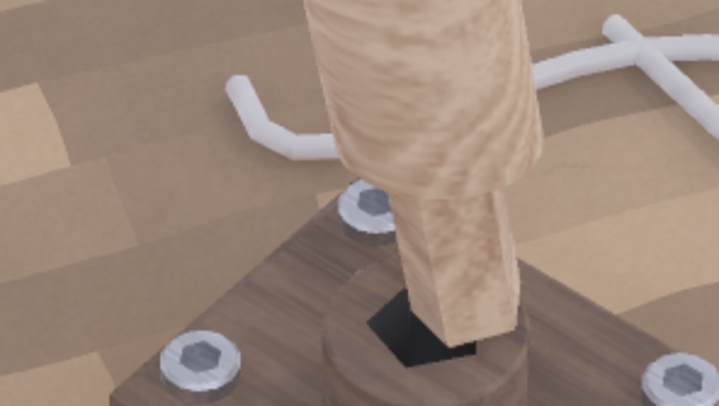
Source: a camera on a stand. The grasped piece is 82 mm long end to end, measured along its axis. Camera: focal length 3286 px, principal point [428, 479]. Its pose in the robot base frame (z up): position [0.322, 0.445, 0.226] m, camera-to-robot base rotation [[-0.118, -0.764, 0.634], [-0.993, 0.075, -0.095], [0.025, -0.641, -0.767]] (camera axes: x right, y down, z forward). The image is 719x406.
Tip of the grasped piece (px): [471, 311]
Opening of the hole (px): [426, 325]
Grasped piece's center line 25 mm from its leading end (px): [422, 55]
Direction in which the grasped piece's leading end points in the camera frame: [0.16, 0.74, 0.66]
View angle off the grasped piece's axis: 51 degrees
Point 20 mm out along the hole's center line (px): [433, 146]
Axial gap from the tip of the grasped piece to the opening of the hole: 1 mm
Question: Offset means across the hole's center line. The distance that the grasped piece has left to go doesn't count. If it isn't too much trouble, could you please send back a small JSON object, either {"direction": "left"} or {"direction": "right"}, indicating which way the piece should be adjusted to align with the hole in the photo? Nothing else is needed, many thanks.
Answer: {"direction": "left"}
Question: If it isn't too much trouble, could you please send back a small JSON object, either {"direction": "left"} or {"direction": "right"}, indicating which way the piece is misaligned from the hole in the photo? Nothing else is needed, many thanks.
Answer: {"direction": "right"}
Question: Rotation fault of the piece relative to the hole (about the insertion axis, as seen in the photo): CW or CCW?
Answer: CW
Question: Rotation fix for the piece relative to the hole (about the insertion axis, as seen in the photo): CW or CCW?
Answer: CCW
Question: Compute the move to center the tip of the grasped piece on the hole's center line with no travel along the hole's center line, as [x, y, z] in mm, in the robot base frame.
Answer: [-0.2, 3.6, 0.0]
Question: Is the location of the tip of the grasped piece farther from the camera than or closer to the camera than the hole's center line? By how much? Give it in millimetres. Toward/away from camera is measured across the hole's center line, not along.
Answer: Farther, 1 mm
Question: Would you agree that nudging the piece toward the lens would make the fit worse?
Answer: No
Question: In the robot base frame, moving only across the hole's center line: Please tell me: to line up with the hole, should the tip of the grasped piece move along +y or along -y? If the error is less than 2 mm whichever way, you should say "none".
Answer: +y
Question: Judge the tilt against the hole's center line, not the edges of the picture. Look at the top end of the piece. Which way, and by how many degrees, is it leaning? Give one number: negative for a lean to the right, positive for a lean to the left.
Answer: +11°
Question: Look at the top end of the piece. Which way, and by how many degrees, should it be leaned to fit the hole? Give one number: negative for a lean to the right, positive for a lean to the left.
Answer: -11°
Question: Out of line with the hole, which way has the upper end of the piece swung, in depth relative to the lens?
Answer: Away from the lens
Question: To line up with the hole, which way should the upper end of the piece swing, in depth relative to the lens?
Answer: Toward the lens
